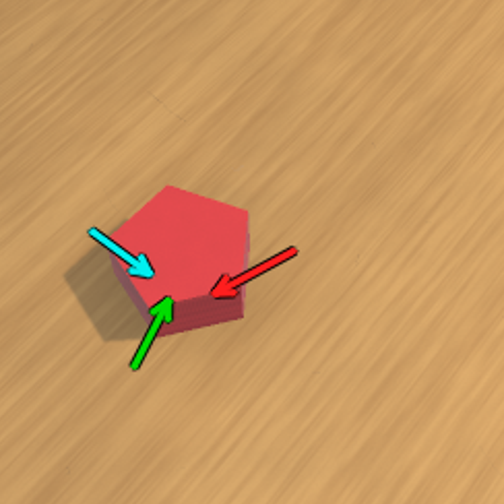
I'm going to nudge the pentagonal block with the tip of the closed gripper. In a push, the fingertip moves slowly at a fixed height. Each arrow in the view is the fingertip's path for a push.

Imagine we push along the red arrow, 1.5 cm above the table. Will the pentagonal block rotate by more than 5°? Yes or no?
Yes
